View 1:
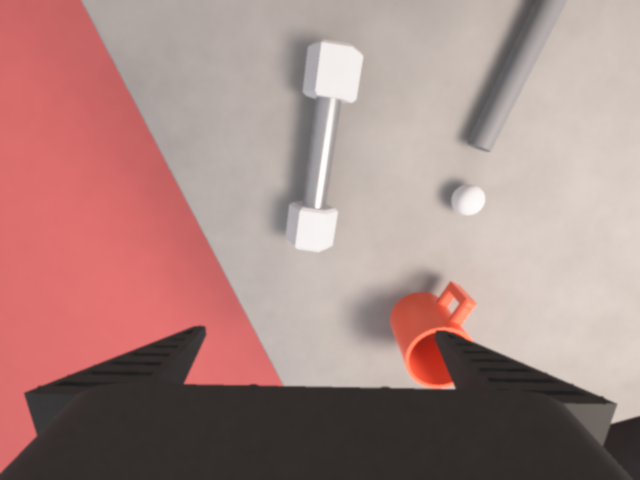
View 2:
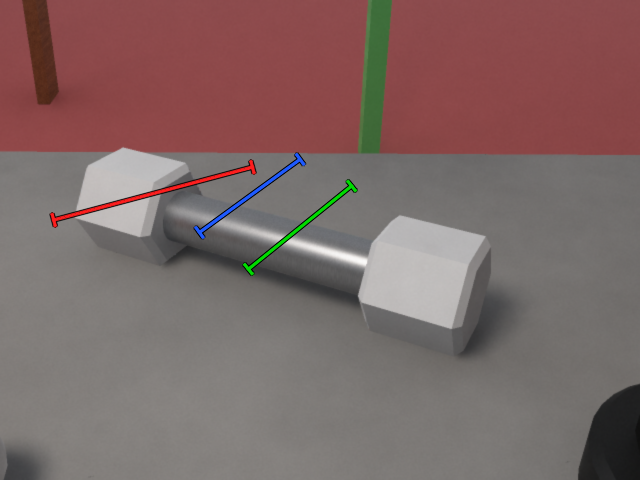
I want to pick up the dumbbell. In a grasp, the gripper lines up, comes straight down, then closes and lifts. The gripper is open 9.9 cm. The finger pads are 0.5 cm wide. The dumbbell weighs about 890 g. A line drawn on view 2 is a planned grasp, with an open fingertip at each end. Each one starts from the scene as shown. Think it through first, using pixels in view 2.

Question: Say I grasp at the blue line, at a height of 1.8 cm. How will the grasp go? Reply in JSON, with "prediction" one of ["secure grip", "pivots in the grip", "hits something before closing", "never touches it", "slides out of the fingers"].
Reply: Open fingertips: (199, 232) and (300, 159)
Way in: a finger hits the dumbbell at (193, 203).
Answer: {"prediction": "hits something before closing"}

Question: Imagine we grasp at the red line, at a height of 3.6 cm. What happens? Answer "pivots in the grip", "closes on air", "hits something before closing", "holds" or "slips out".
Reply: Open fingertips: (53, 219) and (252, 167)
Way in: clear.
The fingers overlap it by 0.7 cm from their tips.
They meet a corner or a slope.
That's too steep for friction to hold.
Answer: slips out
